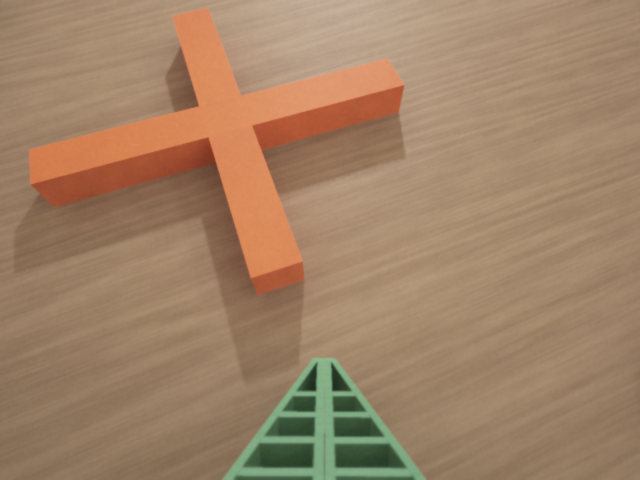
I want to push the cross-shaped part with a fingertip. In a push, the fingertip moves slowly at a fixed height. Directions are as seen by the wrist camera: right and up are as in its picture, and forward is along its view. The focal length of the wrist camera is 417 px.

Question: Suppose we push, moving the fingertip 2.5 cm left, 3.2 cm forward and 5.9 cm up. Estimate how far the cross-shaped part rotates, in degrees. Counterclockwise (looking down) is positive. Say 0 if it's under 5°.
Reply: 0
